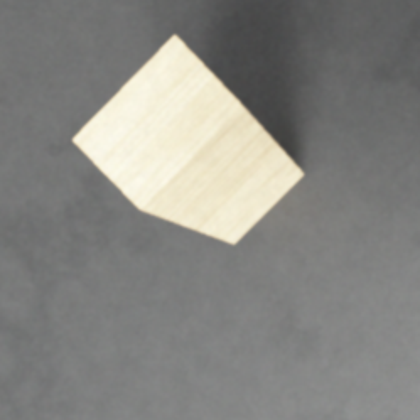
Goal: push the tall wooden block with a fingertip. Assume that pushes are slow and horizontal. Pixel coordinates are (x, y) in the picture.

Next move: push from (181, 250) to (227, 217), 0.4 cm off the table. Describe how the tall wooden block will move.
It slides, and turns counterclockwise by about 15° (seen from above).
